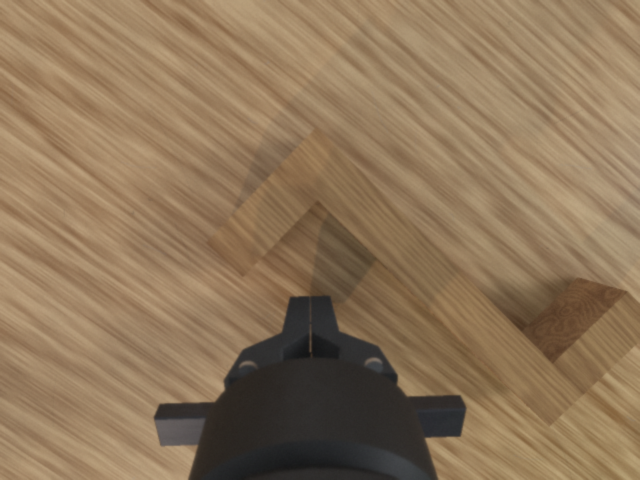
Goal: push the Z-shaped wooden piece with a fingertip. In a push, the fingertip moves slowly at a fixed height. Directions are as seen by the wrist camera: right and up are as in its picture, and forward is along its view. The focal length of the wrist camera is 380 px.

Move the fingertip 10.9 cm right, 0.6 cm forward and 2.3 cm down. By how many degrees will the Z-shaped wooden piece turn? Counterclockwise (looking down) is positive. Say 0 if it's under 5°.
15

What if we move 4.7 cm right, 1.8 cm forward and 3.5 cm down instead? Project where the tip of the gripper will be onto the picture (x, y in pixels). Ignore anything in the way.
[410, 385]
